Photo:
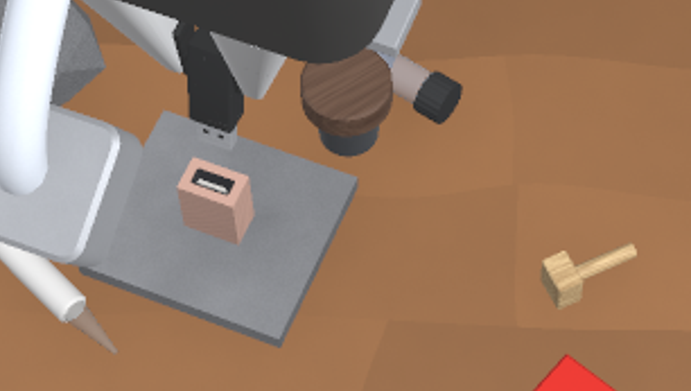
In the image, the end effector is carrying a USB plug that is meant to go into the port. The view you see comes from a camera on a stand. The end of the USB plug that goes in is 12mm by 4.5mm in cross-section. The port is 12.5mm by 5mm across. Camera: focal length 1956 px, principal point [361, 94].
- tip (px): [216, 140]
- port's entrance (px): [212, 181]
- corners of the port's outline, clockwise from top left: [198, 169], [233, 181], [227, 194], [191, 181]
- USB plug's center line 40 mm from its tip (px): [215, 56]
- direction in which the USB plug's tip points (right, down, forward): [-0.04, 0.64, 0.76]
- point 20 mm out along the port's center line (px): [207, 149]
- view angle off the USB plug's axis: 39°
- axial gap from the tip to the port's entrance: 18.5 mm
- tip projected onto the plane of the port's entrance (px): [221, 170]
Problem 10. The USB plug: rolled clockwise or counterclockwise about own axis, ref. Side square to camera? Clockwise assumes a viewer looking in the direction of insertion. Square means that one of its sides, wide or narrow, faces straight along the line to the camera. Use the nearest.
clockwise
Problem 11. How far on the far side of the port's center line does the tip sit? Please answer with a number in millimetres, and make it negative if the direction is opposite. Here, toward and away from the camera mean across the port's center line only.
3.6
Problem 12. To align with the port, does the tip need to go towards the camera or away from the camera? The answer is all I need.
towards
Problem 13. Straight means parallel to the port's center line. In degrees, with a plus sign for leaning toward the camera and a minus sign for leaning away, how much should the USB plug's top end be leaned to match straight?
+6°
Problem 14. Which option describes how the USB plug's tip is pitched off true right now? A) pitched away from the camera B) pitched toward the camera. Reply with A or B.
B
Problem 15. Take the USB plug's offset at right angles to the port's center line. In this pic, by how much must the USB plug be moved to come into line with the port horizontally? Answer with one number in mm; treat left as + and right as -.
+3.4 mm
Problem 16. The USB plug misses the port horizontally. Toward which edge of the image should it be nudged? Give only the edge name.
left
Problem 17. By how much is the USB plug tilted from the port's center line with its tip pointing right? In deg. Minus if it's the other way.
-5
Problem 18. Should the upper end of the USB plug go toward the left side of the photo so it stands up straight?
Yes
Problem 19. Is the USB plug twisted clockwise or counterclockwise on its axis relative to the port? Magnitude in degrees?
0°
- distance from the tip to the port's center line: 5.0 mm
